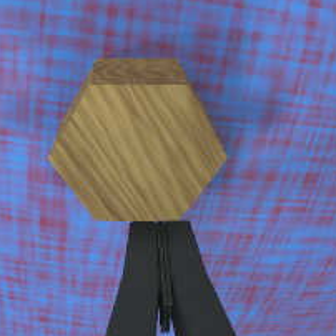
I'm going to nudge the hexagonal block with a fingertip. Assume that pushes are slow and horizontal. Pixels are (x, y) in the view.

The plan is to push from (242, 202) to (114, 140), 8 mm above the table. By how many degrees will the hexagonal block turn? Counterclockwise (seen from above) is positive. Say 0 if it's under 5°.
-42
